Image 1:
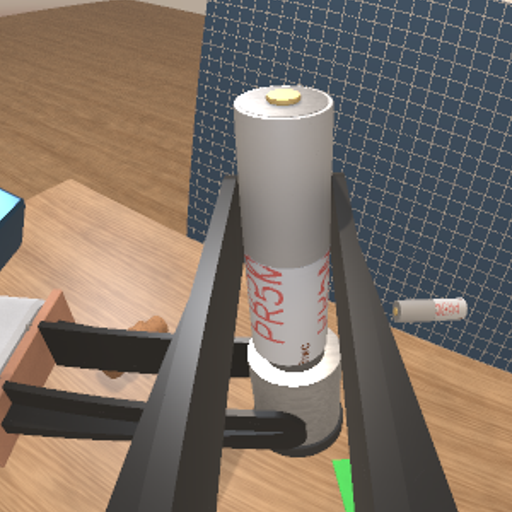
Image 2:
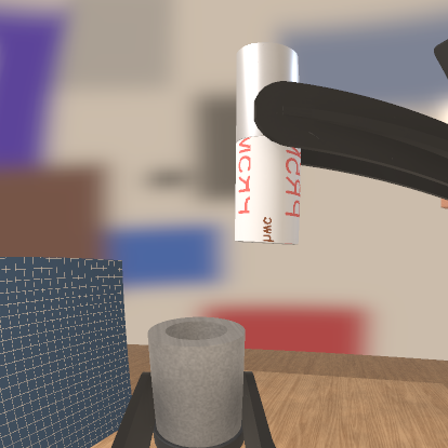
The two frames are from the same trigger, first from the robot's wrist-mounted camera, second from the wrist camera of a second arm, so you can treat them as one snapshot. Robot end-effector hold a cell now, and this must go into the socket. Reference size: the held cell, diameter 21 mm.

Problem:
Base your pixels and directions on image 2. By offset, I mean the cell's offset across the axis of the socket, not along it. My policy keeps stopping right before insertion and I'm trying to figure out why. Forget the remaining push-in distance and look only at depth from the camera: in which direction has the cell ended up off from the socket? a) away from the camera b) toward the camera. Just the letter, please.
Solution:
a
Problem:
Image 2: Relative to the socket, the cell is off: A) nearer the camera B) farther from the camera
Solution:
B
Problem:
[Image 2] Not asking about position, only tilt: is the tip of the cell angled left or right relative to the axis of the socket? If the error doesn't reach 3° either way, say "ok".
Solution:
ok
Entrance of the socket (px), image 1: (294, 350)
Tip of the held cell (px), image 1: (289, 338)
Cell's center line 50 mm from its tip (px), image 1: (285, 183)
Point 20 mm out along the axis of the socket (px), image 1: (292, 308)
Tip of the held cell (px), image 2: (266, 242)
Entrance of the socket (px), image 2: (196, 329)
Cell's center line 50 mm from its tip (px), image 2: (268, 102)
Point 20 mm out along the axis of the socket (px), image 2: (195, 271)
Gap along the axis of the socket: 29.8 mm
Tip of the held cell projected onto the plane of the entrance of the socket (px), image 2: (263, 328)
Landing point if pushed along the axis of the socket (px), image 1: (293, 402)
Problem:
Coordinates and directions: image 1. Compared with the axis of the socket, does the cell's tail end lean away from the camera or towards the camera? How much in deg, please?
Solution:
Towards, 0.9°
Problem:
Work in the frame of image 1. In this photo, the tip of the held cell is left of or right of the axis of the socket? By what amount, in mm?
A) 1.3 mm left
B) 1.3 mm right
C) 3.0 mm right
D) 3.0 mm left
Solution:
A
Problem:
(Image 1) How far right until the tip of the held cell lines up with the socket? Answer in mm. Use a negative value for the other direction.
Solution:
+1.3
